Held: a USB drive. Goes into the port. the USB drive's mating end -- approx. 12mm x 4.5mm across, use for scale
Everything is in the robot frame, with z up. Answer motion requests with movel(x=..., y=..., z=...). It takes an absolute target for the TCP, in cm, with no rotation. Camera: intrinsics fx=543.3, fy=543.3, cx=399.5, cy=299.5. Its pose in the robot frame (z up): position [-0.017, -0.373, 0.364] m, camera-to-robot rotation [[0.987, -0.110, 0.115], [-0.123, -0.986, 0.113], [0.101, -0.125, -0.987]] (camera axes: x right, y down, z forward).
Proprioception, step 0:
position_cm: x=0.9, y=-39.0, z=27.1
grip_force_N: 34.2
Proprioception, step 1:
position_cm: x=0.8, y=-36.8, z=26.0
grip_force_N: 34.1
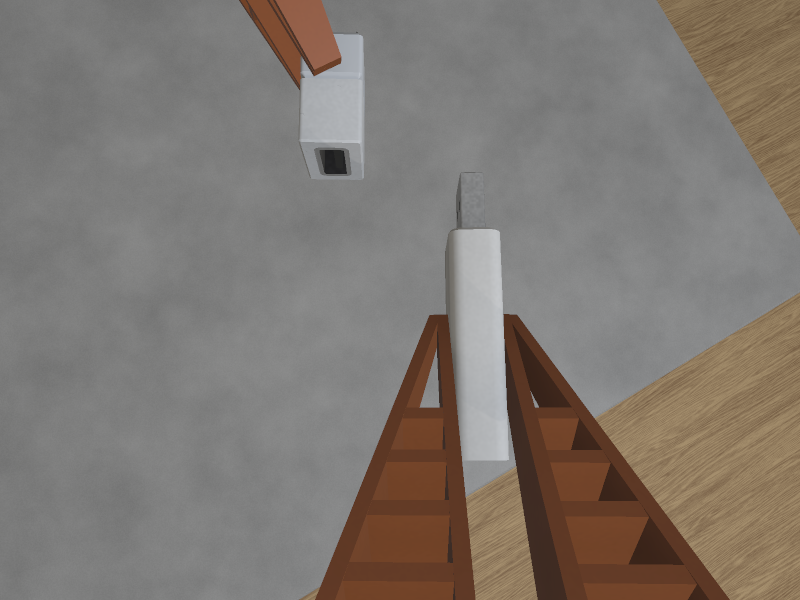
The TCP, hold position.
movel(x=0.8, y=-36.8, z=26.0)
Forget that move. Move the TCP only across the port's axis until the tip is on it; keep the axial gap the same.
movel(x=-1.9, y=-36.5, z=25.5)
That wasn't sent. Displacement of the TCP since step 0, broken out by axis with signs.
x=-0.1, y=2.2, z=-1.1
